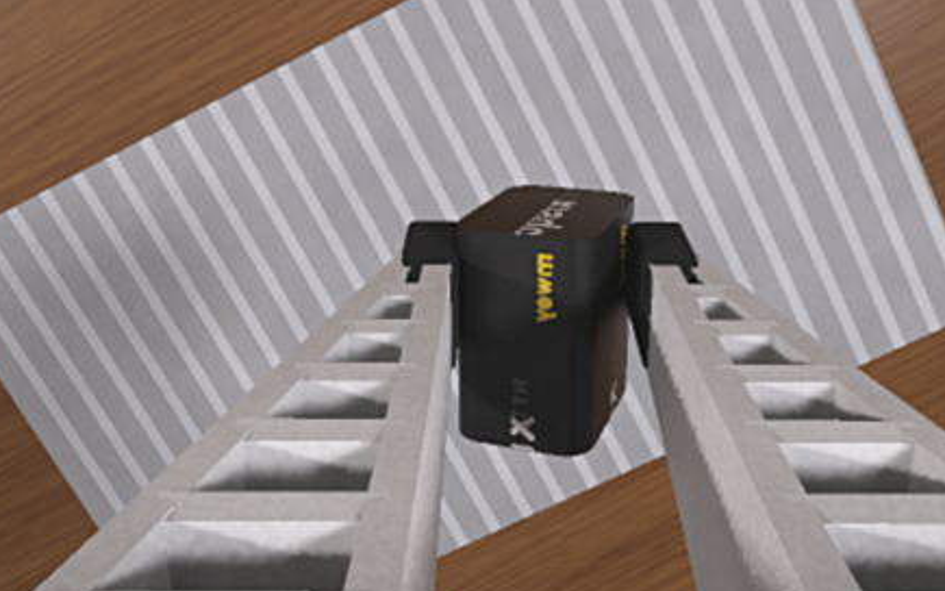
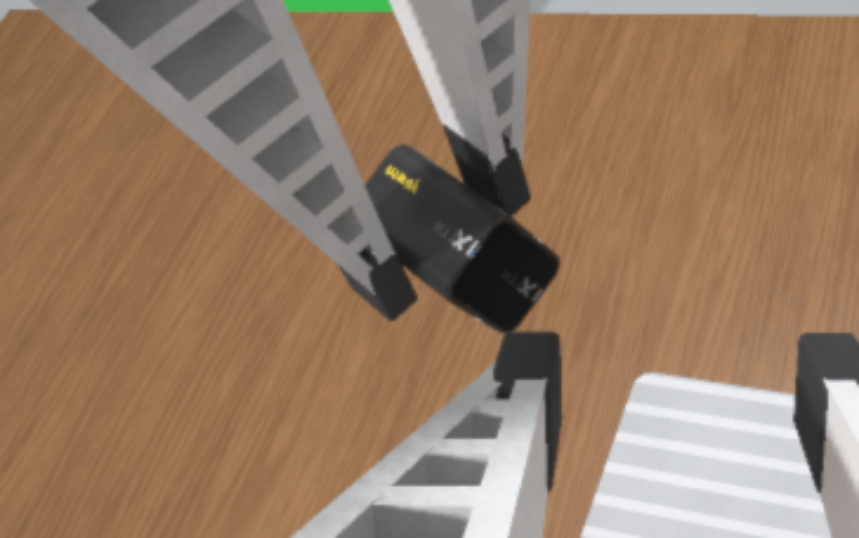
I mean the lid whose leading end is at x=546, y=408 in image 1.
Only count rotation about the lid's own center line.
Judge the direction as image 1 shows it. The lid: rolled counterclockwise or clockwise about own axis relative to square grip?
clockwise
